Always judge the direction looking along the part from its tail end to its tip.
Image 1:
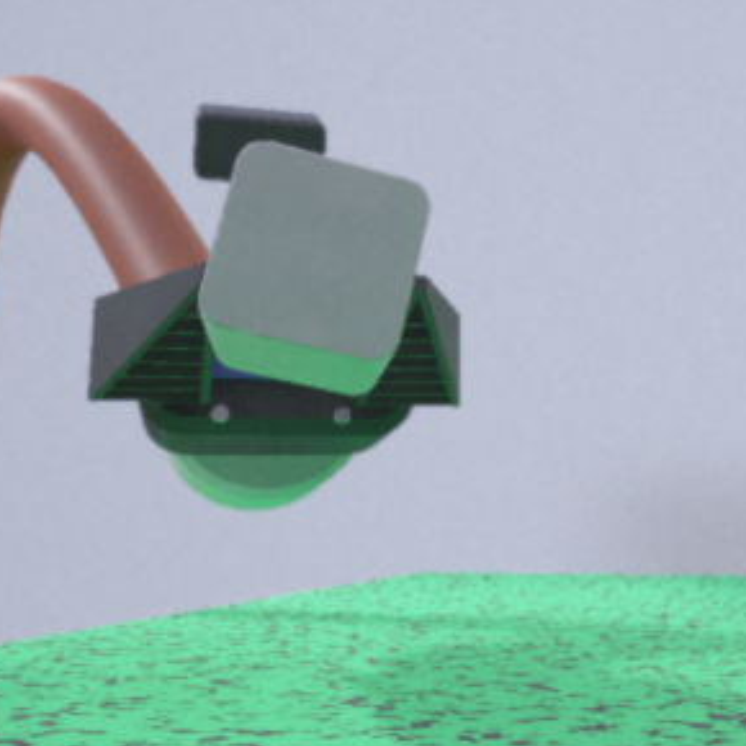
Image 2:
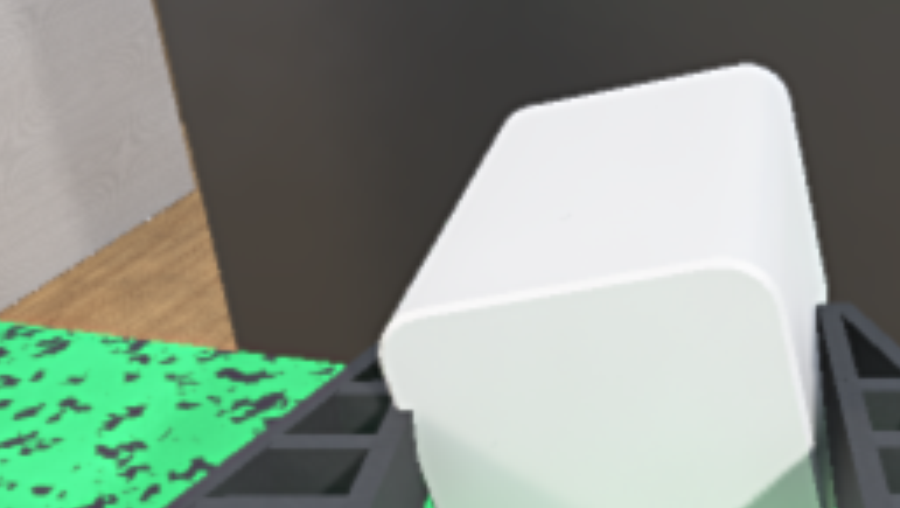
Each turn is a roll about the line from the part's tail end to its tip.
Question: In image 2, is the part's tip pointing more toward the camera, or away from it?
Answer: away

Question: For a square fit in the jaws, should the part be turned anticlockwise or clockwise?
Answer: clockwise
